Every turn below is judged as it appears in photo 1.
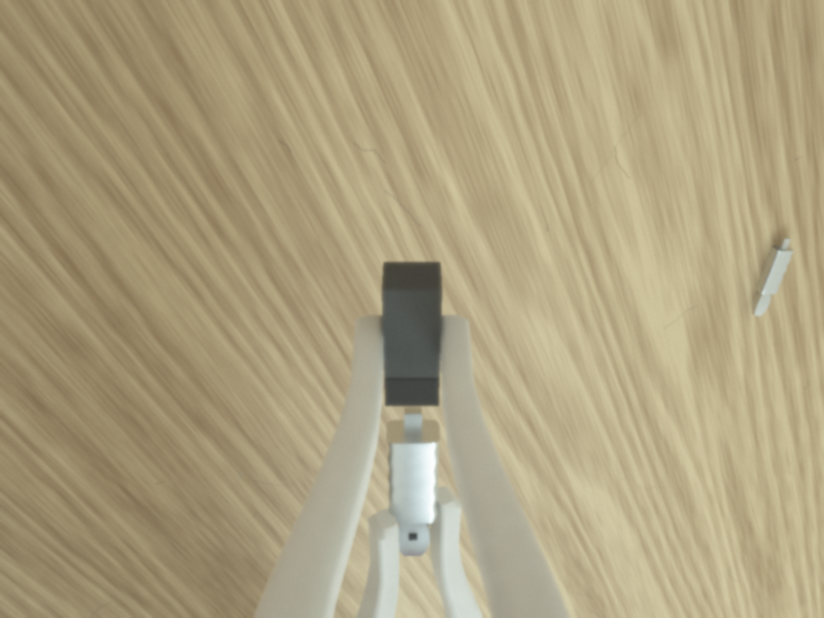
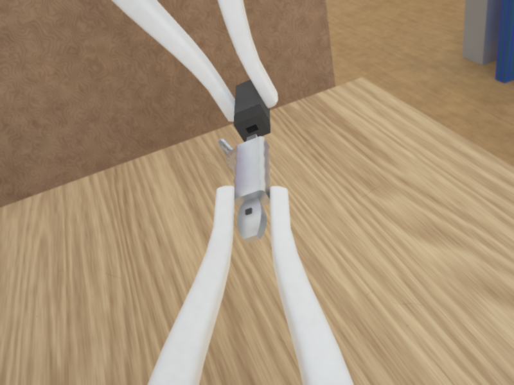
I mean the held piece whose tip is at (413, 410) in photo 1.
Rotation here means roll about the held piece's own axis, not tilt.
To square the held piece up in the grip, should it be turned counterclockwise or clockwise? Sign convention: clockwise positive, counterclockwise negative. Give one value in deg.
-26
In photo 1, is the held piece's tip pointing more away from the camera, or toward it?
toward
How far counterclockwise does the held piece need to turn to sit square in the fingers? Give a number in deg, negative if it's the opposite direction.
26
